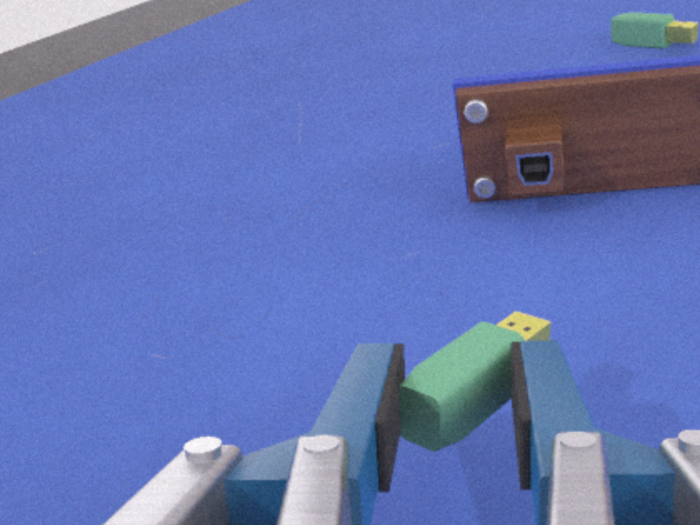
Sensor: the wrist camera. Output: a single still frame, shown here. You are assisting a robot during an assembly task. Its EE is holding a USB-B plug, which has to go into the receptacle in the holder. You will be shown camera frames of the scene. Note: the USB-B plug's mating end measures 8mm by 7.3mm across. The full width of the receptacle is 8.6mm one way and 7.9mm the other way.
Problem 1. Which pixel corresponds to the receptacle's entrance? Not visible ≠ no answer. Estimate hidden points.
(535, 169)
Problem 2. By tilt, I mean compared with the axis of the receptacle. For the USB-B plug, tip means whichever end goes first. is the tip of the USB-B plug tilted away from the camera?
yes
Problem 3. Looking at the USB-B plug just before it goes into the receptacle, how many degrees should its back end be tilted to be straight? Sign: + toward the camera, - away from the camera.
-8°
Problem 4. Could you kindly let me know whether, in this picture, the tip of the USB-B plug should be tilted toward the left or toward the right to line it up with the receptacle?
The tip should be tilted toward the left.
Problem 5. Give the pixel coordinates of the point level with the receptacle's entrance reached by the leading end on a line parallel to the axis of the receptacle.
(534, 160)
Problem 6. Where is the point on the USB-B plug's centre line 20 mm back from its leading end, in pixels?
(478, 373)
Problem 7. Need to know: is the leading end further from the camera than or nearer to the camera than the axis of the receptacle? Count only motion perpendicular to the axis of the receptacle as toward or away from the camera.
Nearer
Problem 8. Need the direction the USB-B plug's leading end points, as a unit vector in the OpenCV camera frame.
[0.55, -0.37, 0.75]
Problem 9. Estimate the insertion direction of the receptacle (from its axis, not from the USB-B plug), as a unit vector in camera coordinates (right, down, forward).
[0.06, -0.55, 0.83]
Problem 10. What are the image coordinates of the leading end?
(532, 332)
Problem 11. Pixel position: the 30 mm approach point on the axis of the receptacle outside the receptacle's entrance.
(534, 216)
